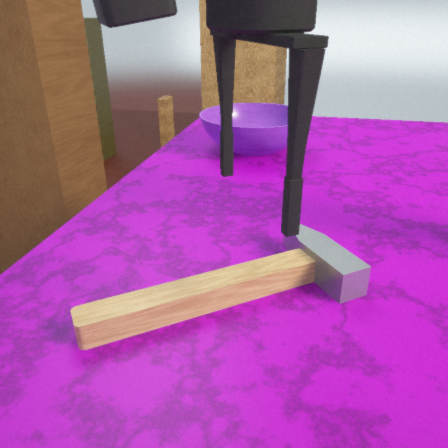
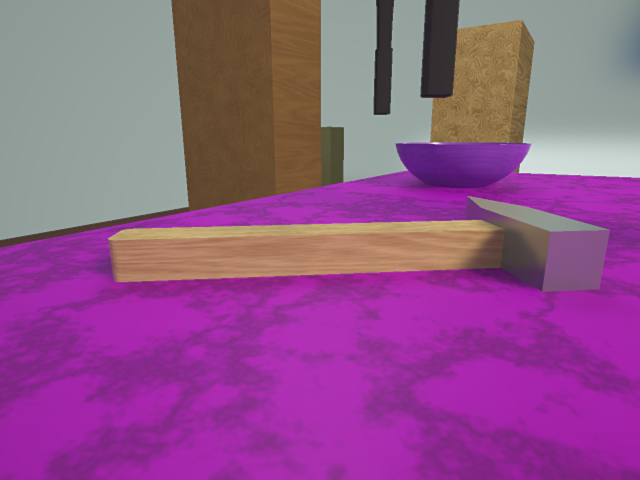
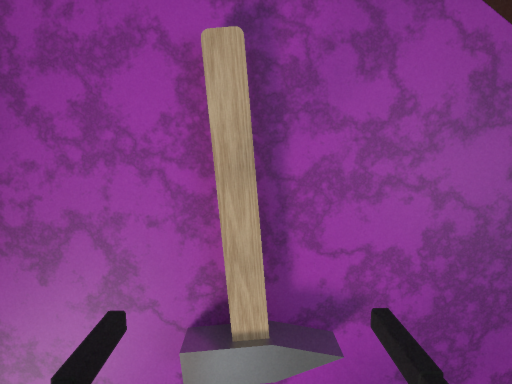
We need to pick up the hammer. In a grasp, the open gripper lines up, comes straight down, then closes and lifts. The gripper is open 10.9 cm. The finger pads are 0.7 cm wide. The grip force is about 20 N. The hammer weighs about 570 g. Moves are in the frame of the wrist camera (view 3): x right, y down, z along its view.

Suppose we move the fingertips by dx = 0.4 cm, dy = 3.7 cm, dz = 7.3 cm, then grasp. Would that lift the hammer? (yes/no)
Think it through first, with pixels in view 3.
Open fingertips: [178, 328] and [336, 326]
Their height above the table: 1.5 cm
Way in: clear.
The fingers overlap it by 0.6 cm from their tips.
Width at the pads: 2.7 cm
Once gripped, the pads press on it head-on.
Weight: about 570 g
Center of mass: [246, 335], 0.7 cm horizontally from the middle of where it's gripped
The pads can hold that.
Answer: yes
